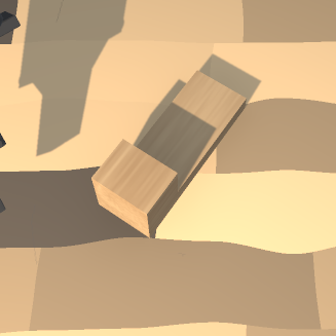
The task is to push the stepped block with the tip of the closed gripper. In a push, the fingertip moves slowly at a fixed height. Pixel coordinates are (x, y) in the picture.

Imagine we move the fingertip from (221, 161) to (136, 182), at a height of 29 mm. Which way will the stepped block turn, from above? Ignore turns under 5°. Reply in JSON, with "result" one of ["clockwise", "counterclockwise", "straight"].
{"result": "clockwise"}
